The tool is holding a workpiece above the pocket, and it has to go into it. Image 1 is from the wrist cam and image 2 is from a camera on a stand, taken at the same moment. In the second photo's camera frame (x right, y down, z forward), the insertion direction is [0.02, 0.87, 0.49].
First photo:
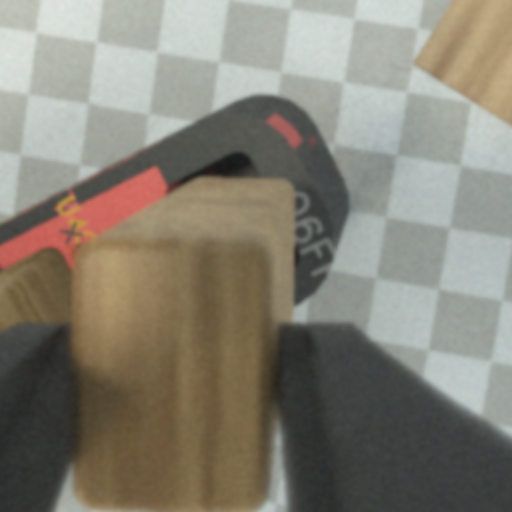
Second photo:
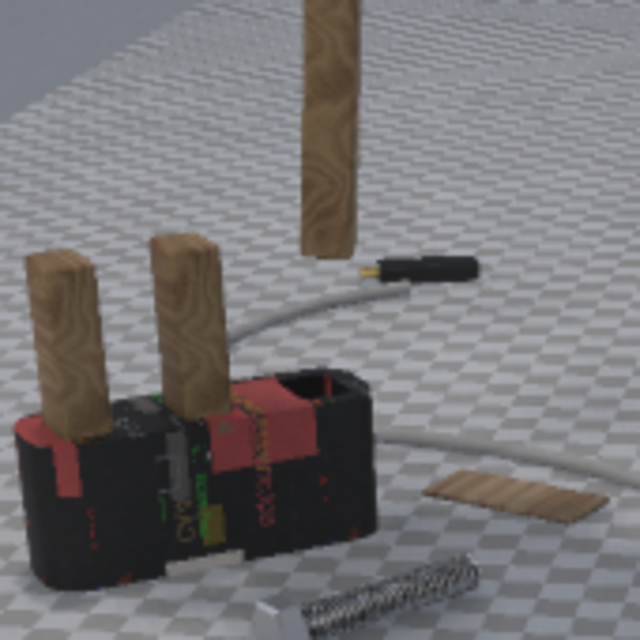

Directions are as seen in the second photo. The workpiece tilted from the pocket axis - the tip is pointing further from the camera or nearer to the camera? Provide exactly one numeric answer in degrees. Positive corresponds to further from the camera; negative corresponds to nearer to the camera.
-4
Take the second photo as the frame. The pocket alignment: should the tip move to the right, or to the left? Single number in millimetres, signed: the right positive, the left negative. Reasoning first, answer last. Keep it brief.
Tip at [328, 253], pocket at [313, 386]
Gap along the axis ≈ 35.2 mm
Pushed straight in, it lands at [336, 383]
Its miss has a component of 22.5 px to the right
Scale that way ≈ 3.68 px/mm
Offset = 22.5 / 3.68 = 6.1 mm
Final answer: -6.1
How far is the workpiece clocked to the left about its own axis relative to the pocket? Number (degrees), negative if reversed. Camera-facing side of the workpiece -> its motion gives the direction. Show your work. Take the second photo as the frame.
Across its tip, its midline runs from [305, 252] to [351, 254]
Matched to the pocket, that would run from [307, 254] to [349, 253]
So it's rolled about 28° to the left
Final answer: 28
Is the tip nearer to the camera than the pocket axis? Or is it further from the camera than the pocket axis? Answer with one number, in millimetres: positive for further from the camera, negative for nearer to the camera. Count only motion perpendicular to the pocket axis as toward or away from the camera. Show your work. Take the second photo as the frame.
The second photo: tip at [328, 253], pocket at [313, 386]
The first photo: tip at [240, 253], pocket at [232, 226]
Let g be the gap along the axis, d the offset away from the second photo's camera, and s the offset to the right in the second photo
s ≈ 6.1 mm
In the second photo it looks 34.3 mm out along the axis: 0.96 g + 0.29 d = 34.3
In the first photo it looks 2.0 mm out along the axis: 0.22 g - 0.7 d - 0.68 s = 2.0
Solving: g = 35.1 mm, d = 2.2 mm
Final answer: 2.2
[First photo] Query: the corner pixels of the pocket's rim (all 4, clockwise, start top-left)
[159, 189], [244, 146], [305, 263], [220, 305]
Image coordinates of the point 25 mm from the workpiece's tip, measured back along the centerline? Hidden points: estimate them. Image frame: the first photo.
[226, 277]
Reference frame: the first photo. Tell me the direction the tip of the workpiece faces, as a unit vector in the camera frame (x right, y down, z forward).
[0.06, -0.04, 1.00]
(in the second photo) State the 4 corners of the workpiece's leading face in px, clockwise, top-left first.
[308, 246], [354, 249], [348, 260], [302, 258]
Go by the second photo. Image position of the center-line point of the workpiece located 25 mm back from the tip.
[330, 156]
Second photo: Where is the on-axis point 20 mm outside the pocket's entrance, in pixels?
[309, 313]
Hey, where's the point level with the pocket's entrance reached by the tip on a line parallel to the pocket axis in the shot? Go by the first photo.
[270, 209]
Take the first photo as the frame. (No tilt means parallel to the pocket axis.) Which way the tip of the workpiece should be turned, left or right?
It should be turned to the right.
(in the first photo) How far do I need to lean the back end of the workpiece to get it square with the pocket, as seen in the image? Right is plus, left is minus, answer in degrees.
-4°
